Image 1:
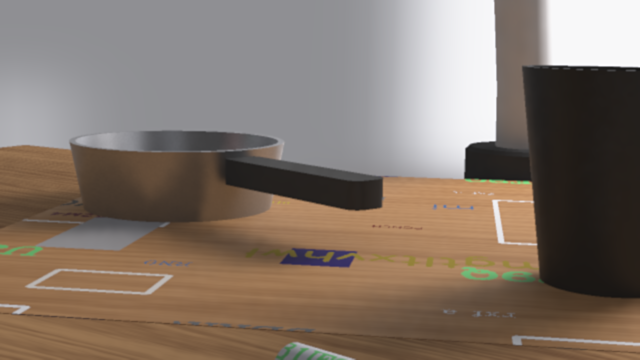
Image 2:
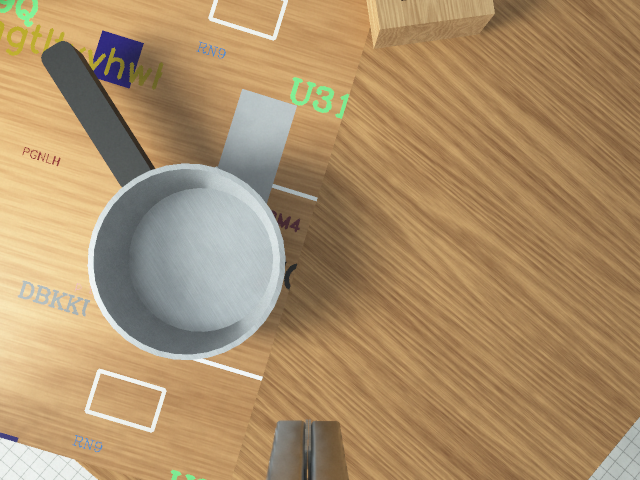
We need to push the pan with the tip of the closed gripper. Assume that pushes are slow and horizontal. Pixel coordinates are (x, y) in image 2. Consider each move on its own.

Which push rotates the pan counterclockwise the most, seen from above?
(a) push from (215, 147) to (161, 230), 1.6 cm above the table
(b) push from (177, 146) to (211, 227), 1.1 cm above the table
(a)

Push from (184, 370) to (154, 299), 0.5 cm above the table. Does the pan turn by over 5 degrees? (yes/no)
yes

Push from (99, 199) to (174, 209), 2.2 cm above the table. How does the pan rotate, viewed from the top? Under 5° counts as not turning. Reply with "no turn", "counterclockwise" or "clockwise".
clockwise

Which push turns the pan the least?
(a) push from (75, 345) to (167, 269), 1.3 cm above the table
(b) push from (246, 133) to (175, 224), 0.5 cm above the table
(a)

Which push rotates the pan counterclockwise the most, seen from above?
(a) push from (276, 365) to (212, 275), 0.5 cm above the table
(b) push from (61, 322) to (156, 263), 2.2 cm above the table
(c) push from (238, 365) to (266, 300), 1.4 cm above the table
(c)

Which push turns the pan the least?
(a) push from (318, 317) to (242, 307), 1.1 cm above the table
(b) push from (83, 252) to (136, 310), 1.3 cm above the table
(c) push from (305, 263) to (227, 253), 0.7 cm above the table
(c)
